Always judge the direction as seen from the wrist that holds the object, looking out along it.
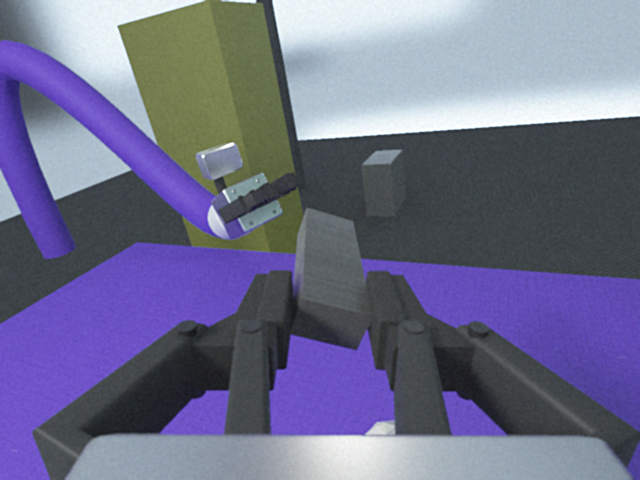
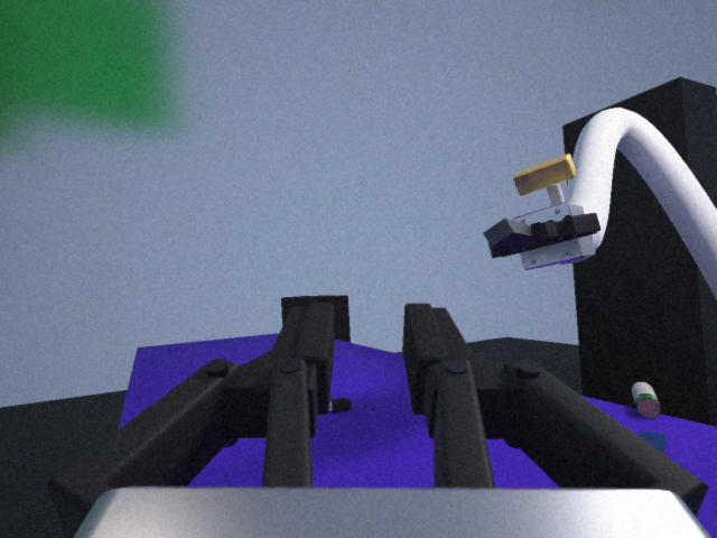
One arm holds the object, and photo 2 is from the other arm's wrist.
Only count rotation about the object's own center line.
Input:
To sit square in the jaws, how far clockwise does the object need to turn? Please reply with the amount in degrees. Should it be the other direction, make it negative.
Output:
-18
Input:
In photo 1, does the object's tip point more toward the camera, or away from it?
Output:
Away
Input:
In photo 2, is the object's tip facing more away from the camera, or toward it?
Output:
Toward
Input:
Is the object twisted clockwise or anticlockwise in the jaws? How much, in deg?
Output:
18 degrees clockwise
